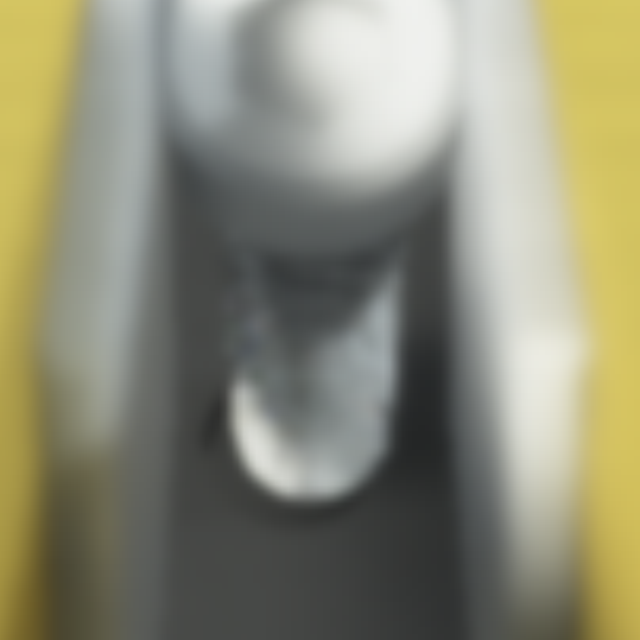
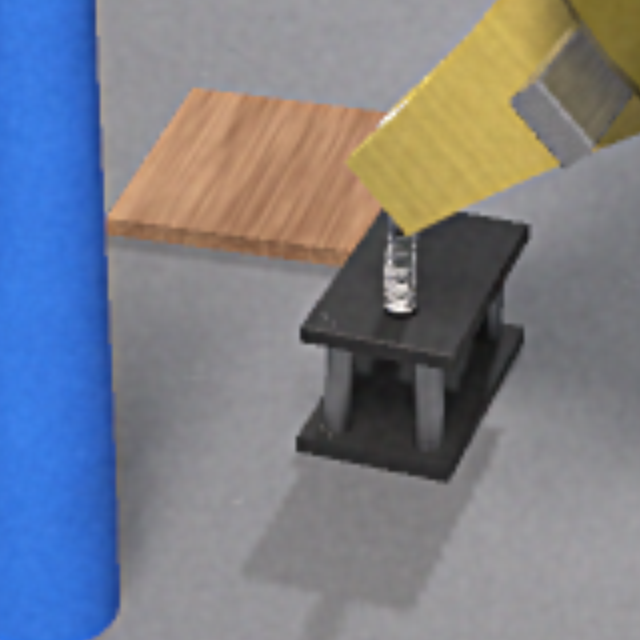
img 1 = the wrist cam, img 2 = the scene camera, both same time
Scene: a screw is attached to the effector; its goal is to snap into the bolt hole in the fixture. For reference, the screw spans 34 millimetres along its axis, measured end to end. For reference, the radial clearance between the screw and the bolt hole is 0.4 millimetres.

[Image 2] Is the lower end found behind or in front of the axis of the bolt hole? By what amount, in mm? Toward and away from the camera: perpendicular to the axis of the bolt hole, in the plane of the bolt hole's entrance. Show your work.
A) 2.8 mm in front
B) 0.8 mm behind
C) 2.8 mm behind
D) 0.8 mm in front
Image 2: lower end at (399, 306), bolt hole at (400, 309)
Image 1: lower end at (313, 427), bolt hole at (292, 442)
Let g be the gap along the axis, d the offset away from image 2's camera, and s the offset to the right in image 2
s ≈ -0.2 mm
In image 2 it looks 0.5 mm out along the axis: 0.87 g + 0.49 d = 0.5
In image 1 it looks 0.7 mm across the axis (right is positive): 0.95 d + 0.31 s = 0.7
Solving: g = 0.1 mm, d = 0.8 mm
Final answer: B
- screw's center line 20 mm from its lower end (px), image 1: (312, 236)
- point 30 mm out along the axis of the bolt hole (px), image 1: (283, 130)
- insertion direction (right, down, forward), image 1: [0.00, 0.34, 0.94]
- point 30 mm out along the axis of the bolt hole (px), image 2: (407, 148)
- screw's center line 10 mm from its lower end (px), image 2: (401, 253)
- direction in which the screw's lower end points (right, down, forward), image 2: [-0.03, 0.94, 0.33]
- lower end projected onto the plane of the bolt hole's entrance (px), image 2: (399, 306)
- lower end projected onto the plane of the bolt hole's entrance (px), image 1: (313, 428)
